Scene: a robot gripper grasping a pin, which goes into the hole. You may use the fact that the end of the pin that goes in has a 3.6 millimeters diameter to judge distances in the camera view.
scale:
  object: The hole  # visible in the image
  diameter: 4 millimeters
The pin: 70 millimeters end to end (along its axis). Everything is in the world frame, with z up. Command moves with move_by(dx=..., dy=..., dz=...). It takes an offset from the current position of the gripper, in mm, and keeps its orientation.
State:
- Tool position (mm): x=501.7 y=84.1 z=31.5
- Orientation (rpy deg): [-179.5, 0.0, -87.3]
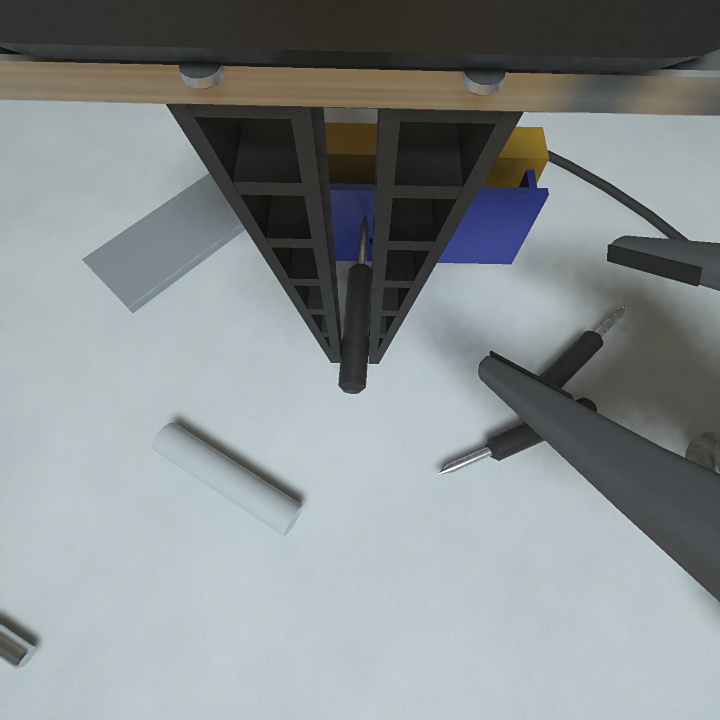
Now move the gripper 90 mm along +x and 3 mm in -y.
move_by(dx=90.0, dy=-3.0, dz=0.0)
